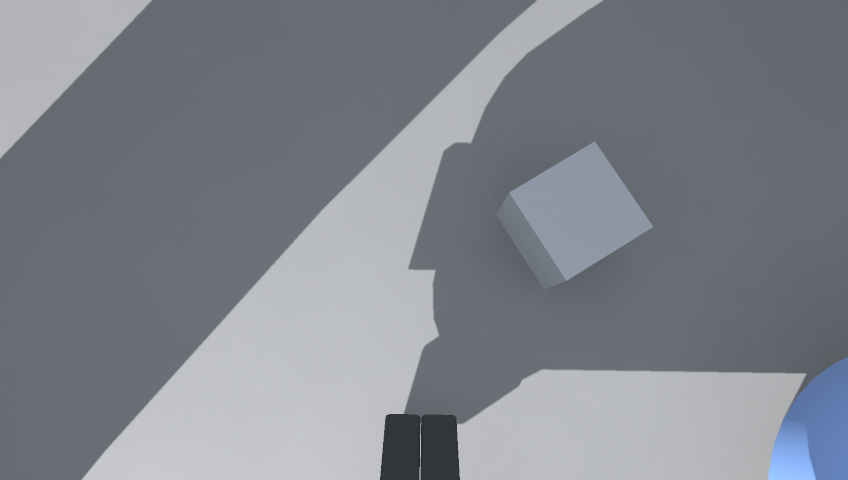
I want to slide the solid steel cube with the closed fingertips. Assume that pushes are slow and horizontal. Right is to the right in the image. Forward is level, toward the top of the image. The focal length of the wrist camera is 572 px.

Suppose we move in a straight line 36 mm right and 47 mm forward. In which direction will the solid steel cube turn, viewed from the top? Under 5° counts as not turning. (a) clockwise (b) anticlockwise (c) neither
b
